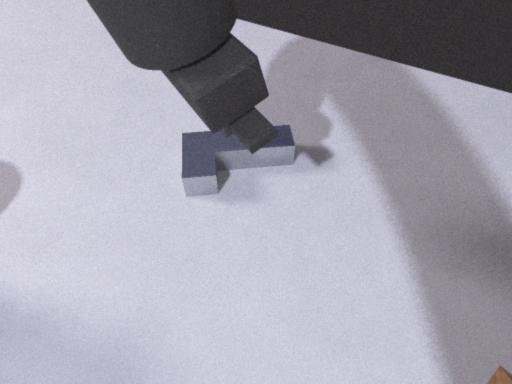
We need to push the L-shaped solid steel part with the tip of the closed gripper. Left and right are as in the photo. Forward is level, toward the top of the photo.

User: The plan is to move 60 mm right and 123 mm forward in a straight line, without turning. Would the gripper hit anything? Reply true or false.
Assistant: false
